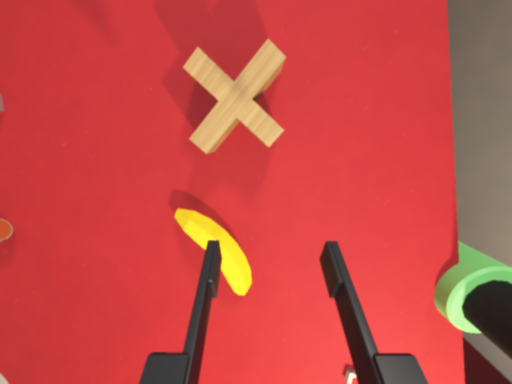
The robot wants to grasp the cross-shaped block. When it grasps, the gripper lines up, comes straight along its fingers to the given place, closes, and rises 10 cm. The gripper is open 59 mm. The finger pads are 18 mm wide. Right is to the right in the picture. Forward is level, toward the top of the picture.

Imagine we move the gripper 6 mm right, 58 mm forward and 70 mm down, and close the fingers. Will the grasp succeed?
No

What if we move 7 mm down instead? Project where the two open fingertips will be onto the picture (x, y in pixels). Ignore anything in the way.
(223, 243) and (318, 244)

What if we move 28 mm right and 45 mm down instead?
(265, 219) and (339, 220)

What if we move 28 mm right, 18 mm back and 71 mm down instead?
(263, 227) and (326, 227)

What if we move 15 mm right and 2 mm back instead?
(246, 252) and (347, 253)
